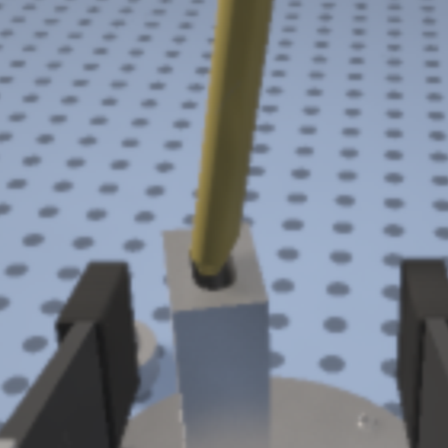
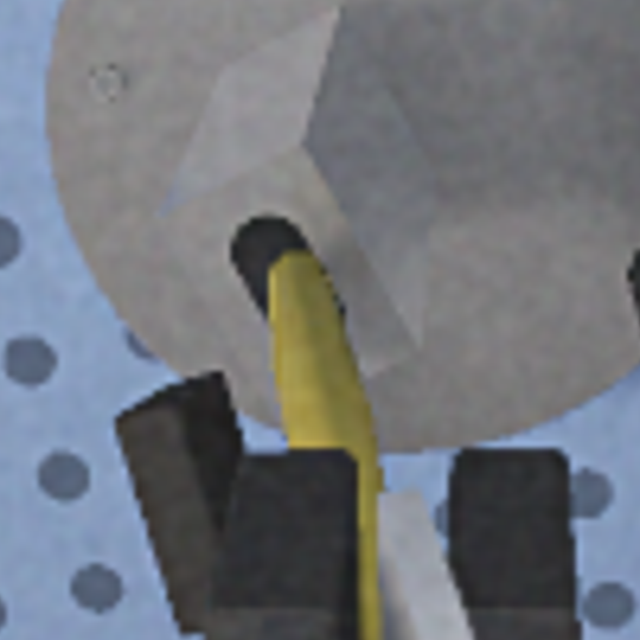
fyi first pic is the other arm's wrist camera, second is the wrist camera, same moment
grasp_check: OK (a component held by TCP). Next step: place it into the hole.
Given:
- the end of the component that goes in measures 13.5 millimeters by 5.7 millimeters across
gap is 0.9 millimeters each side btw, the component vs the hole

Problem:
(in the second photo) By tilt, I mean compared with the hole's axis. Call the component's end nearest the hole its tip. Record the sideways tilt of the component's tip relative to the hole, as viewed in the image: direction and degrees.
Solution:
Left, 6.3°
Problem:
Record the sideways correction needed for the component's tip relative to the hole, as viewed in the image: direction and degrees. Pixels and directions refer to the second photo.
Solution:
Right, 6.3°
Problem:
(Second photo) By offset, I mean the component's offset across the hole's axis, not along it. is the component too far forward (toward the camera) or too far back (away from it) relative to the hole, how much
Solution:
too far back, 1.6 mm
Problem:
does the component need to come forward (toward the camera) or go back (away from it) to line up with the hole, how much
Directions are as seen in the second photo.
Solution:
forward, 1.6 mm
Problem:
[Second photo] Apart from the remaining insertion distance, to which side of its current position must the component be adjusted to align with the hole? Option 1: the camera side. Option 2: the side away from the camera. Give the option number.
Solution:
1
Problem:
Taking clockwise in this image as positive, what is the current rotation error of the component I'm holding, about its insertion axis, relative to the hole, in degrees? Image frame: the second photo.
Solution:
+26.9°
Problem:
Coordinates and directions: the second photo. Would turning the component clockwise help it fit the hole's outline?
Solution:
No.
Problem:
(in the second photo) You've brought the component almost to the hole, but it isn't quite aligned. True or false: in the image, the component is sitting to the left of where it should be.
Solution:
False
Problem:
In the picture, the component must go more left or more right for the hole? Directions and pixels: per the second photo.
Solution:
More left
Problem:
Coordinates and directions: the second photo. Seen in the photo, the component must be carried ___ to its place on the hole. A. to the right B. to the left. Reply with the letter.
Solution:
B
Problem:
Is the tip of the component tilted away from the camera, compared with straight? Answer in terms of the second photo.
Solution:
Yes
